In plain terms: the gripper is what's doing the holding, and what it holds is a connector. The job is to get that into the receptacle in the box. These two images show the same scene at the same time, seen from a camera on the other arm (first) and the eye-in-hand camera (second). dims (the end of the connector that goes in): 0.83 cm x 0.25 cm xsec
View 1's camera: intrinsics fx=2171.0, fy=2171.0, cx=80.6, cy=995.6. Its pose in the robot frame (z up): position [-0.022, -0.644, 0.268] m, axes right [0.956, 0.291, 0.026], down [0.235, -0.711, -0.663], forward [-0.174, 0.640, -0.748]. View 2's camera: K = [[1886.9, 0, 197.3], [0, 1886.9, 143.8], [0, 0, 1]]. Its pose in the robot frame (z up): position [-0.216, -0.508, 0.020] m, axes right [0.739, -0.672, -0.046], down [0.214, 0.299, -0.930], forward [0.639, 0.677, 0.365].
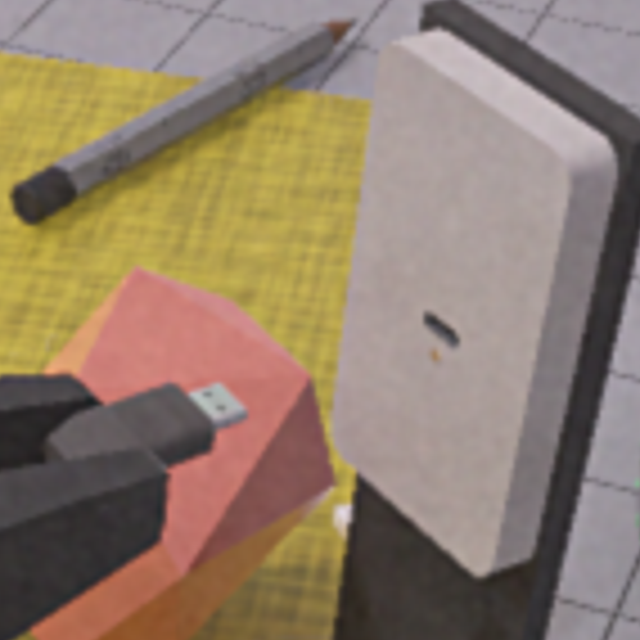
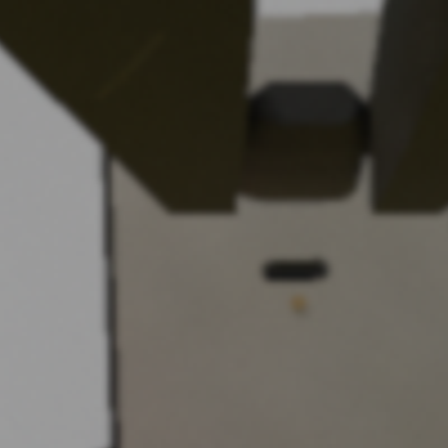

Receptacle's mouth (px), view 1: (440, 329)
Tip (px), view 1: (232, 401)
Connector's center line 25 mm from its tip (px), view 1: (85, 455)
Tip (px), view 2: (293, 194)
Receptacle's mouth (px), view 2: (295, 270)
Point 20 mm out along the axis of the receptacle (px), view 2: (304, 218)
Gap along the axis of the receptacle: 36 mm
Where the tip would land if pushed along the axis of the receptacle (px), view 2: (279, 291)
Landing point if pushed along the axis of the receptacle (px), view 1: (429, 337)

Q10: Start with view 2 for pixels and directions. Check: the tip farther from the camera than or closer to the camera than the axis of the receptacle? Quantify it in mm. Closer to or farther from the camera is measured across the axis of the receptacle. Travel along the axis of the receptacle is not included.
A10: Closer, 3 mm

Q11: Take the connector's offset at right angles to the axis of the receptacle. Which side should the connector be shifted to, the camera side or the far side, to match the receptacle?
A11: The far side, 3 mm.

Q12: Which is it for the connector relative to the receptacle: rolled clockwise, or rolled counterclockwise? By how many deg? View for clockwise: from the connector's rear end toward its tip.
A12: Clockwise, 3°

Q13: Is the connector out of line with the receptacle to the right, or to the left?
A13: left

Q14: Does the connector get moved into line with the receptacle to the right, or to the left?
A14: right

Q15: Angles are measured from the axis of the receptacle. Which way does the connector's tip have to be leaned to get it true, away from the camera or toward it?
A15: Toward

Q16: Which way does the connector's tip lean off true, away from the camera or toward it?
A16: Away
